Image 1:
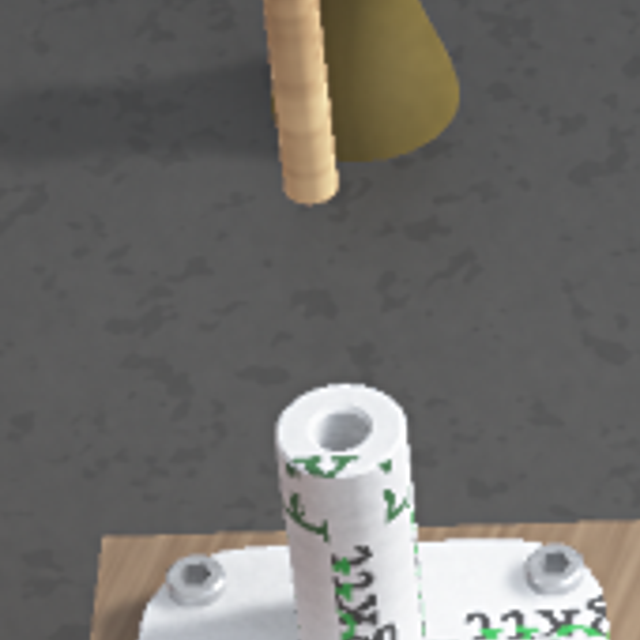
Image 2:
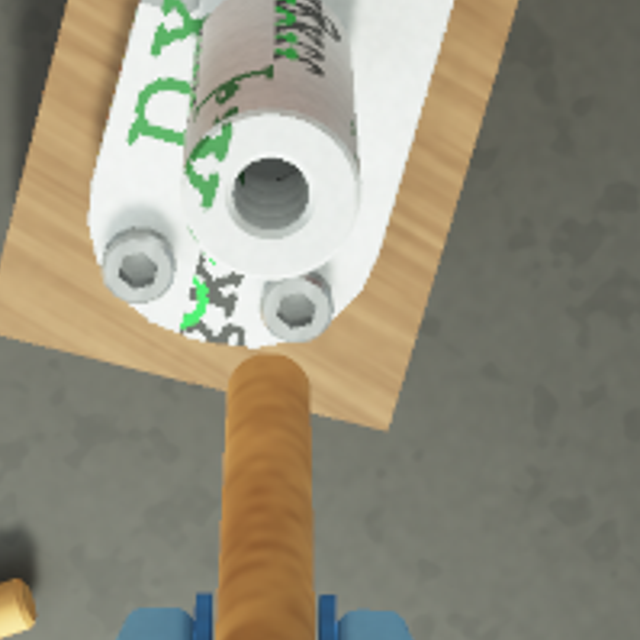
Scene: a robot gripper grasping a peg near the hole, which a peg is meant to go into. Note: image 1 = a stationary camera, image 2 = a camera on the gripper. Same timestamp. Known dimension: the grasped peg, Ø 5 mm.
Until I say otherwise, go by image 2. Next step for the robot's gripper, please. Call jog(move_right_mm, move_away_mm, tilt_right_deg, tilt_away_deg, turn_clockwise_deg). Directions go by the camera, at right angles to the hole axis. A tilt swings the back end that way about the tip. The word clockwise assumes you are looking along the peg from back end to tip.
jog(0.0, 0.2, 0, 0, 0)
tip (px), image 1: [311, 190]
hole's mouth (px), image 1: [339, 428]
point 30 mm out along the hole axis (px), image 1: [315, 208]
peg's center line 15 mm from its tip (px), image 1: [298, 72]
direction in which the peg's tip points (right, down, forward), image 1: [-0.02, 0.75, 0.66]
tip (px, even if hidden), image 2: [268, 387]
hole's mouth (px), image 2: [270, 196]
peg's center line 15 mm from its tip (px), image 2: [267, 504]
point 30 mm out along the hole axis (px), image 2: [268, 374]
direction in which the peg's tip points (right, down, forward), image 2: [0.00, -0.27, 0.96]
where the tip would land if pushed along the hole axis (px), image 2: [271, 193]
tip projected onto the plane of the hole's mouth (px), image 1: [337, 428]
